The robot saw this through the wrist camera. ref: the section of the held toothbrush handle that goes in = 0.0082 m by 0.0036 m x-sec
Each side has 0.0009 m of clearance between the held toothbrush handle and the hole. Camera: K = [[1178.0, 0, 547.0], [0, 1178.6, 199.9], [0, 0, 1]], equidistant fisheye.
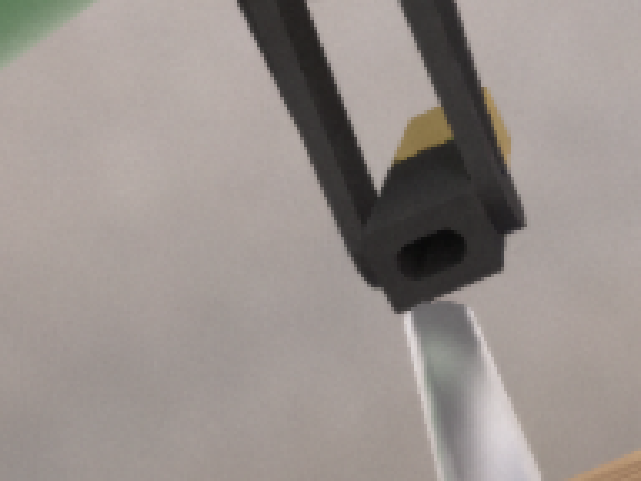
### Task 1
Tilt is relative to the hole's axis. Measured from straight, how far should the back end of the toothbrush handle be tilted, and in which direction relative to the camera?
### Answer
7°, away from the camera

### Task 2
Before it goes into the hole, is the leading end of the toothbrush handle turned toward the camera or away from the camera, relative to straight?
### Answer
away

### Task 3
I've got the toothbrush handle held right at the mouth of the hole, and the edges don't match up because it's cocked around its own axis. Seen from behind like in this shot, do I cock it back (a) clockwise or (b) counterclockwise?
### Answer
b

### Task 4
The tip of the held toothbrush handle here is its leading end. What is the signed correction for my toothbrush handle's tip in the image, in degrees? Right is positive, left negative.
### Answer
8°

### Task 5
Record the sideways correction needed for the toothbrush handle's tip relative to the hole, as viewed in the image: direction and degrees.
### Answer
Right, 8°

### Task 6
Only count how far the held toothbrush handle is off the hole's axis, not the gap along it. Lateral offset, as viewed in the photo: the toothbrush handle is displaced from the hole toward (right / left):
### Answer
Right

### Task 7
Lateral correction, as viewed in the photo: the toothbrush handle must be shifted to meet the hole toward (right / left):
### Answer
Left
